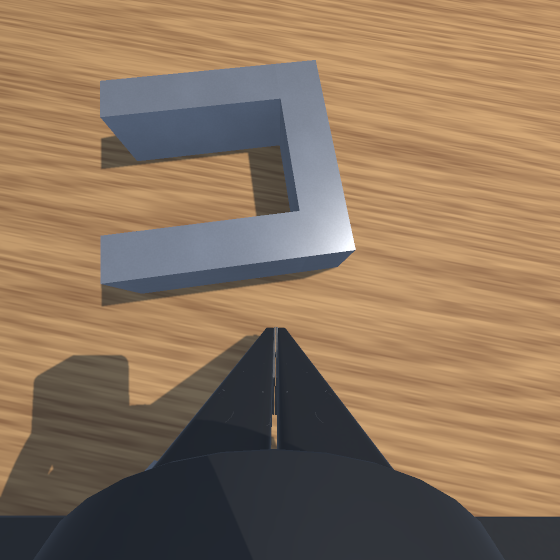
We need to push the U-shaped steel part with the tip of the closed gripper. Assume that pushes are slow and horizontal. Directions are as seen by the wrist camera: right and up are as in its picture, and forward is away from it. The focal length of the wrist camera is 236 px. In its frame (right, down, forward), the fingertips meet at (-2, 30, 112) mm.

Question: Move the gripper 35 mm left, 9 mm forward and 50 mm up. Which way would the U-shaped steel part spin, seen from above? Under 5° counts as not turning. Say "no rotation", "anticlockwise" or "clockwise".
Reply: clockwise

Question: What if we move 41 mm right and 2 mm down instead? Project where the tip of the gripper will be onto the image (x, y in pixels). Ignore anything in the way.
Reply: (360, 347)

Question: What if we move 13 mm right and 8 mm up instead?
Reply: (302, 325)
